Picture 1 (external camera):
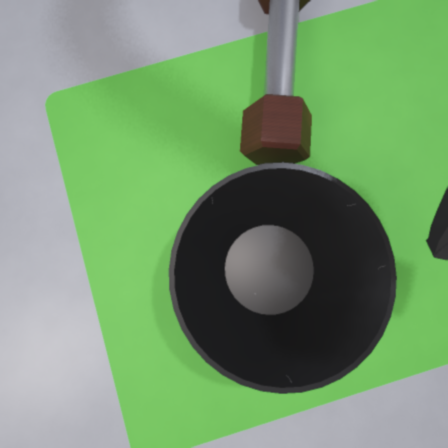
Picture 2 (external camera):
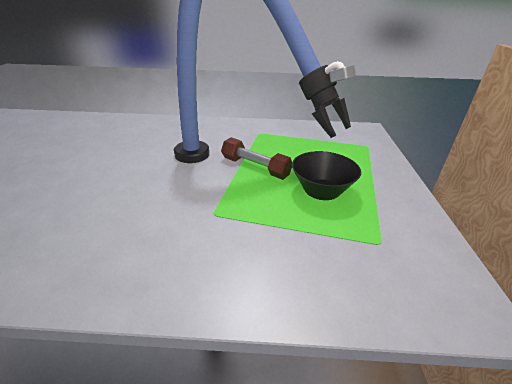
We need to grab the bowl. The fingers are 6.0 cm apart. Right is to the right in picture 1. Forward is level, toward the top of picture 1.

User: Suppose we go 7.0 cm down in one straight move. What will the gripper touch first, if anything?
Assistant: The bowl
